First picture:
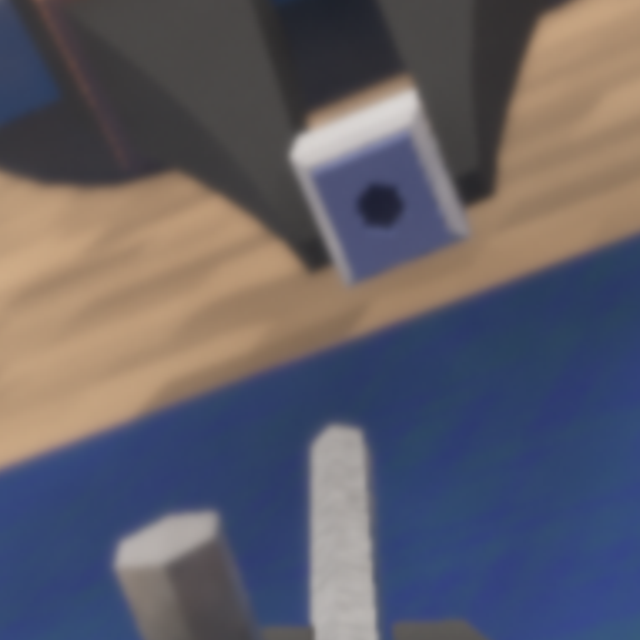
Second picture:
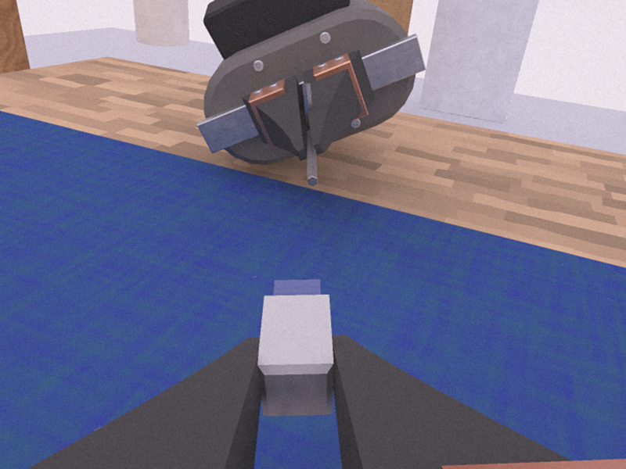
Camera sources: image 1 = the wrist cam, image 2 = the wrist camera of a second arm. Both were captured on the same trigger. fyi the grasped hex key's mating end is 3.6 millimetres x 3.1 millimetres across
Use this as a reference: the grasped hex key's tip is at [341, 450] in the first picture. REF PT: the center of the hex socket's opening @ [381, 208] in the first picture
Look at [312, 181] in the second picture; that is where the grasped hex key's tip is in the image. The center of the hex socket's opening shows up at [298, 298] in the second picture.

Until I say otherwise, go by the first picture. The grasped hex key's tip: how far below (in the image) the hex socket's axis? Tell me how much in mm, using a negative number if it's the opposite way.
+5.4
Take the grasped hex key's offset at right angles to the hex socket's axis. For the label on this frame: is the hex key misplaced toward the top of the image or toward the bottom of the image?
Bottom
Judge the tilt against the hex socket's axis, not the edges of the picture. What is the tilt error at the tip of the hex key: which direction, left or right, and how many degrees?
Left, 2°
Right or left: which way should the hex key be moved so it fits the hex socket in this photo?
right
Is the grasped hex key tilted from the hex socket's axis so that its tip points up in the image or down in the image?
Up
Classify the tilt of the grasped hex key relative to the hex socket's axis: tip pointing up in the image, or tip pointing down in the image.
Up
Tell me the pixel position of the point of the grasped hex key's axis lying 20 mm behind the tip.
[347, 599]
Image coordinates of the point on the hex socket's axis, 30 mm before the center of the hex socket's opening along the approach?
[378, 270]
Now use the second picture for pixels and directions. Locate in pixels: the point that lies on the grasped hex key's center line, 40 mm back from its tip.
[311, 142]
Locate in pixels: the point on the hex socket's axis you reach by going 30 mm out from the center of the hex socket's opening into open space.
[299, 220]
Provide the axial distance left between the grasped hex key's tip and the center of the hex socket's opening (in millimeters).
59.2 mm
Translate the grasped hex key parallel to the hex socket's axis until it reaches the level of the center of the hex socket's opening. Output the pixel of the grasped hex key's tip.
[316, 313]
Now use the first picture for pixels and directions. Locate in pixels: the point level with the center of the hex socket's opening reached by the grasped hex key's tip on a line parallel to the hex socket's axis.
[358, 270]
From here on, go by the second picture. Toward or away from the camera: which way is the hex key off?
Away from the camera
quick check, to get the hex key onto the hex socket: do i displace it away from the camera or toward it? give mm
toward the camera, 4.2 mm
